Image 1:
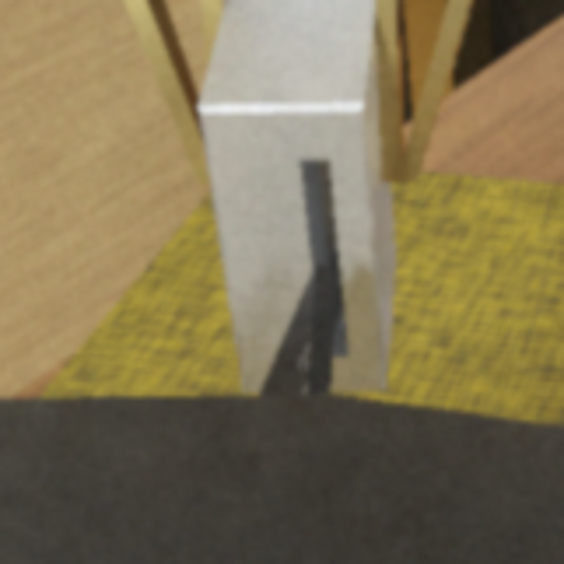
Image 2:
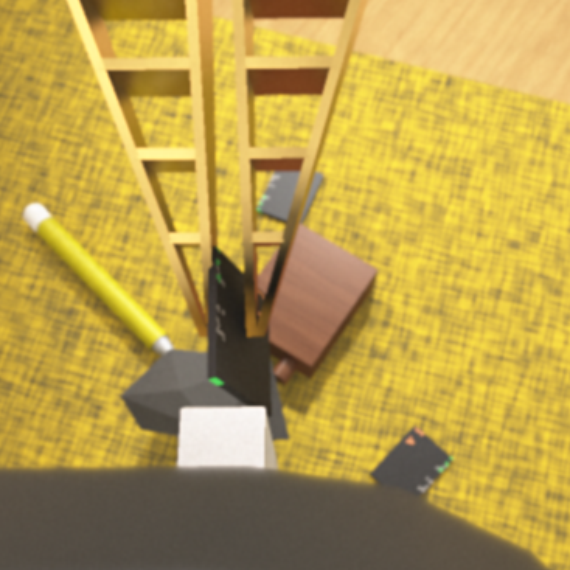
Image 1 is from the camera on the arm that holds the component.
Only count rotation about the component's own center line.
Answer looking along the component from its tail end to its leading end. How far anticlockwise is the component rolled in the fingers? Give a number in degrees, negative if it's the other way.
-23.6

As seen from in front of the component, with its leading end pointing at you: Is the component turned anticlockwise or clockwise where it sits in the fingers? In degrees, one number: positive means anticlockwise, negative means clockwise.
23.6

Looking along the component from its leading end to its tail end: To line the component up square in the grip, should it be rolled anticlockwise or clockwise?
clockwise

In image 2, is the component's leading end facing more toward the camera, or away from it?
toward

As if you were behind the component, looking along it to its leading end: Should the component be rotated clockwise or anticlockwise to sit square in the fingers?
anticlockwise
